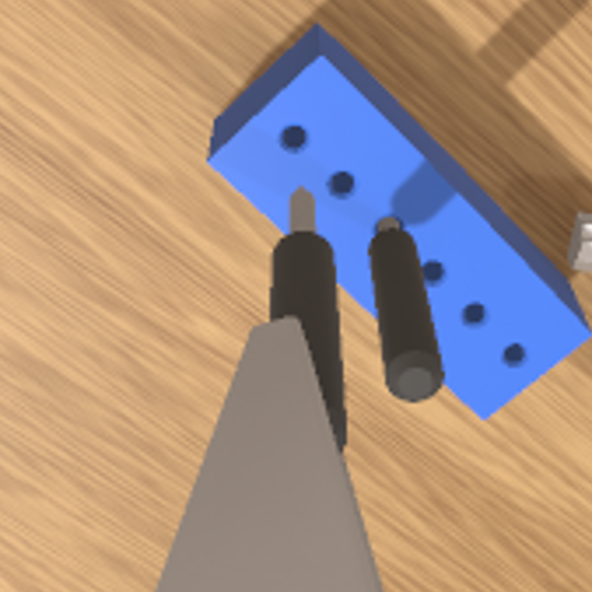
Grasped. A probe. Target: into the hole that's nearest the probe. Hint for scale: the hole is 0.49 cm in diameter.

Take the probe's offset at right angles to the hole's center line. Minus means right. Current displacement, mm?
-1 mm
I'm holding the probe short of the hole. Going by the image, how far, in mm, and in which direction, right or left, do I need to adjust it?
1 mm, left
